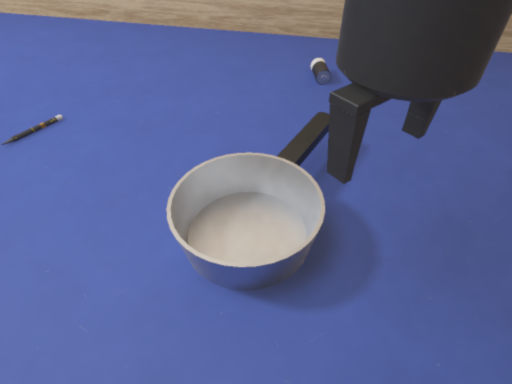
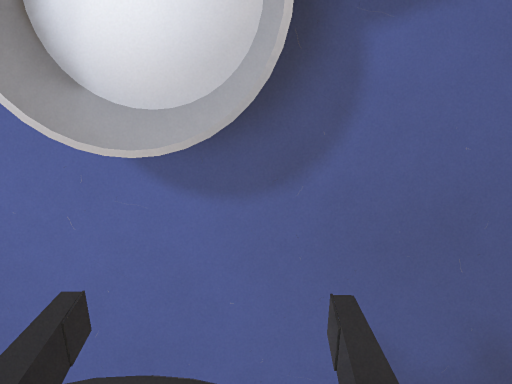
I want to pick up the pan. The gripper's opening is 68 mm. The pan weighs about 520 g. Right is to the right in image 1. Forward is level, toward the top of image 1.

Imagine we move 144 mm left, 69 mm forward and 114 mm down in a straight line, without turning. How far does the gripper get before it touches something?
About 162 mm
